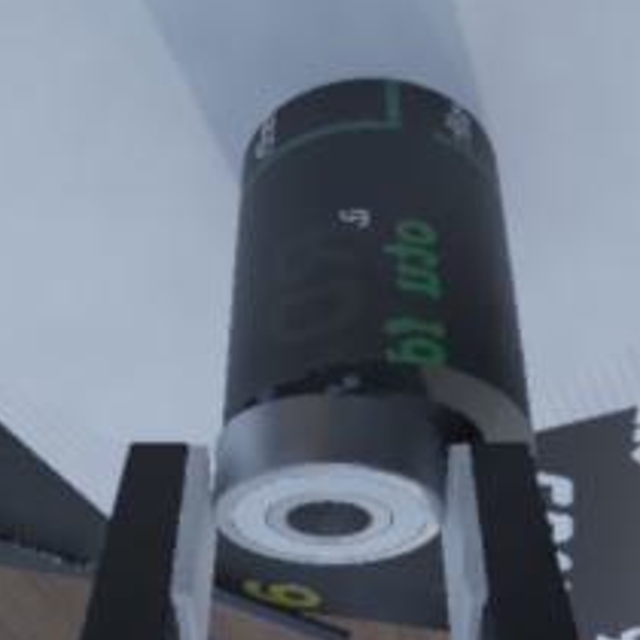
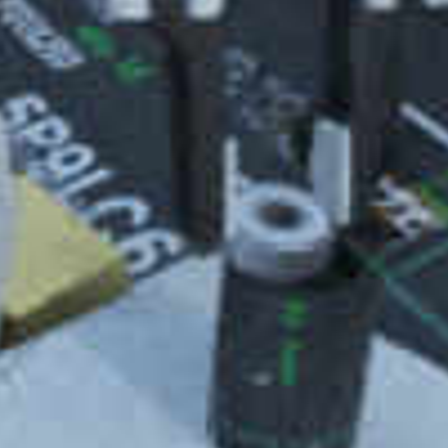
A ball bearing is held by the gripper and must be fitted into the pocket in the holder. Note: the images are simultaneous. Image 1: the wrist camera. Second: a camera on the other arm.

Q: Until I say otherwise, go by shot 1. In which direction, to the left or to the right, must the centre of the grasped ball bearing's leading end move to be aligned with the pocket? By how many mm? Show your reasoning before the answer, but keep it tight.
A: Leading end at [329, 452], pocket at [377, 460]
Gap along the axis ≈ 1.9 mm
Pushed straight in, it lands at [329, 437]
Its miss has a component of 48.0 px to the left
Scale that way ≈ 9.28 px/mm
Offset = 48.0 / 9.28 = 5.2 mm
=> right, 5.2 mm
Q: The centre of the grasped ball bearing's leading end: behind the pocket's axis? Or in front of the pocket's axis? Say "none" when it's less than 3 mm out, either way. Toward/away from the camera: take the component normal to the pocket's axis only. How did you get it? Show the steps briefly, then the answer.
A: Shot 1: leading end at [329, 452], pocket at [377, 460]
Shot 2: leading end at [274, 245], pocket at [304, 259]
Let g be the gap along the axis, d the offset away from shot 1's camera, and s the offset to the right in shot 1
s ≈ -5.2 mm
In shot 1 it looks -1.0 mm out along the axis: 0.83 g + 0.56 d + 0.01 s = -1.0
In shot 2 it looks 2.2 mm out along the axis: 0.87 g - 0.43 d + 0.26 s = 2.2
Solving: g = 1.9 mm, d = -4.5 mm
=> in front
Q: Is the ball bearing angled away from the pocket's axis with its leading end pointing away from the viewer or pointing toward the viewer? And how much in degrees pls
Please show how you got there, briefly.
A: If it were straight, the ball bearing would be seen about 55° from end-on
It's seen about 62° from end-on
Its back end leans 62 - 55 = 7° away from the viewer, so its leading end points toward the viewer
=> toward, 7°
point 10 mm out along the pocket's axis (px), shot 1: [379, 539]
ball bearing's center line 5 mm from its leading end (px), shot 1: [329, 495]
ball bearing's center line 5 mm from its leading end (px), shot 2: [277, 225]
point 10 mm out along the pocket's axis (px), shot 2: [310, 218]
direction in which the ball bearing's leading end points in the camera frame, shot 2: [-0.16, 0.85, 0.51]
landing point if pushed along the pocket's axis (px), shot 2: [273, 253]
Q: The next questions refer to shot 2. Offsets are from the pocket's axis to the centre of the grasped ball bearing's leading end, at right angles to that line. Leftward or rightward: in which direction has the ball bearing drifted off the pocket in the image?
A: Leftward
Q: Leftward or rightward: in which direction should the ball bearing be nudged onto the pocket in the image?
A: Rightward
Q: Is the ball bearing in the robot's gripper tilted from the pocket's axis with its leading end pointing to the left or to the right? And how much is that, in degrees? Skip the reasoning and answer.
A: left, 3°
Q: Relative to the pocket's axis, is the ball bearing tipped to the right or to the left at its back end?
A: right
